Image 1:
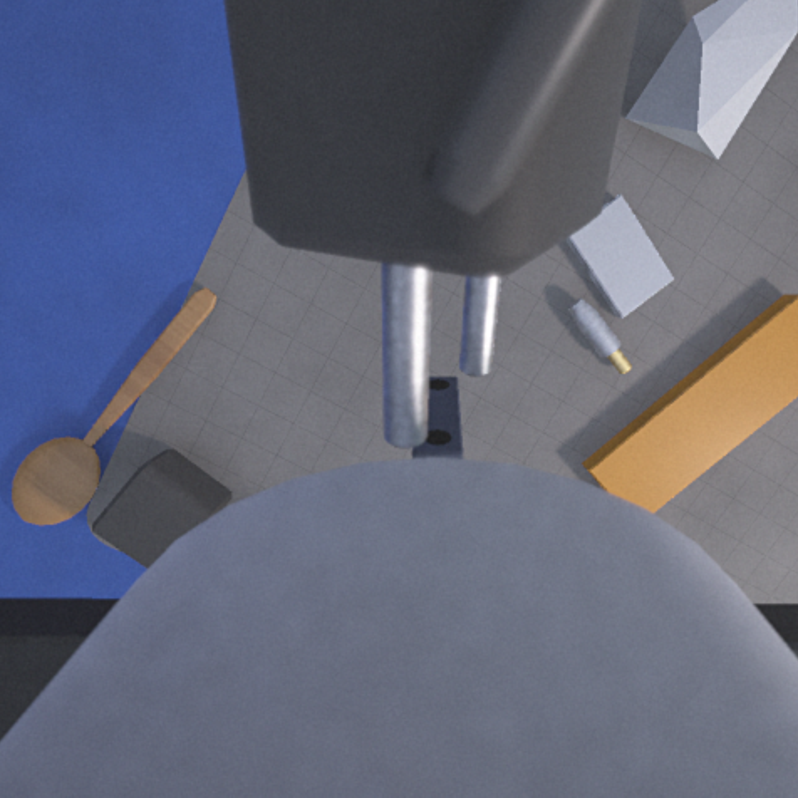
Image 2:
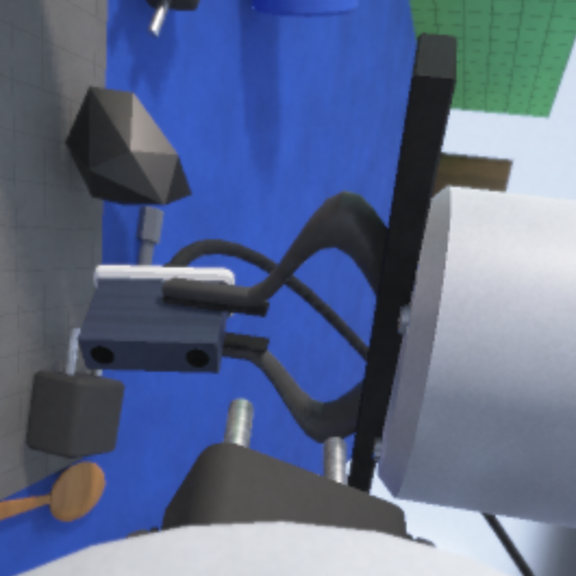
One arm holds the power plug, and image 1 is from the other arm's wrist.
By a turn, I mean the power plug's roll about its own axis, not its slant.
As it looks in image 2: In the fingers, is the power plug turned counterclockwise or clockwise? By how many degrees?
Clockwise, 26°
